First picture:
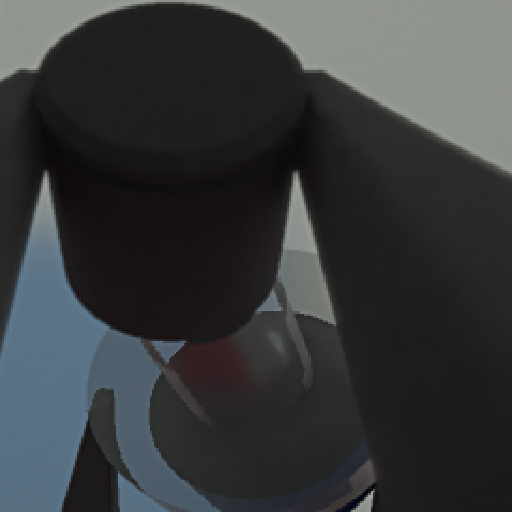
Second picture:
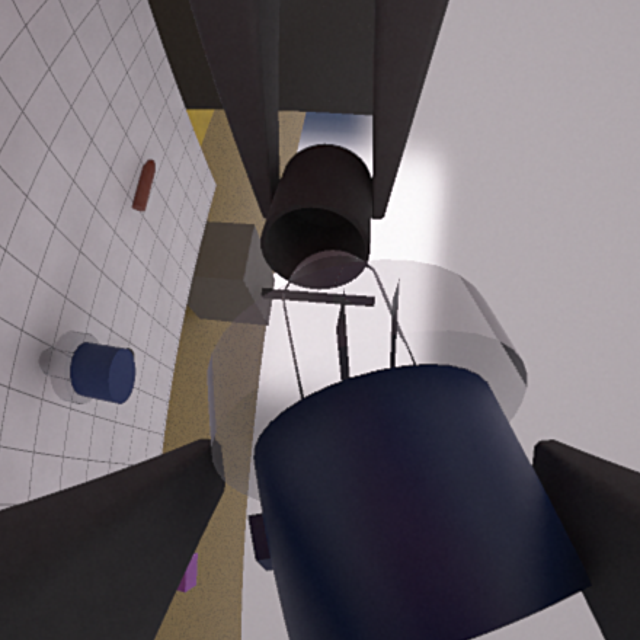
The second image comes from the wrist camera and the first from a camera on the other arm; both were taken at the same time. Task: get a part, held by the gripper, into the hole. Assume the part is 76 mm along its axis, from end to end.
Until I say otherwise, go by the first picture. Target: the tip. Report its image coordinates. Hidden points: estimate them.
(201, 295)

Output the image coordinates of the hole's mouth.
(171, 256)

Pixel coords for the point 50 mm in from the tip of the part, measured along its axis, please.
(269, 415)

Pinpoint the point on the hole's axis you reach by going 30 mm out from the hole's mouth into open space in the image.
(172, 359)

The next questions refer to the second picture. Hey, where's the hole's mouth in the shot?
(314, 249)

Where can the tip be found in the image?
(328, 280)

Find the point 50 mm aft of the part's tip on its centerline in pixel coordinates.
(394, 489)

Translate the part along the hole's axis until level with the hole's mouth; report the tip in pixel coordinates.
(331, 251)

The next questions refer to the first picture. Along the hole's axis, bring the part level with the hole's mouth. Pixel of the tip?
(204, 253)

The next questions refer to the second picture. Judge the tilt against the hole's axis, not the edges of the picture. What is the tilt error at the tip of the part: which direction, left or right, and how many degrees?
Left, 16°

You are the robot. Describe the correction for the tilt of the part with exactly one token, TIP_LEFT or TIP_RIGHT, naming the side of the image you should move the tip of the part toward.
TIP_RIGHT

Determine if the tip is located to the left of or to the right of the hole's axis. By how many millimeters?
right, 4.1 mm

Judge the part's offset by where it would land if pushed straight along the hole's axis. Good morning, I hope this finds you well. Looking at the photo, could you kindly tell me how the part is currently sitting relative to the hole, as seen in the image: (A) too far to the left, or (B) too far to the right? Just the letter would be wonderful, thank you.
B
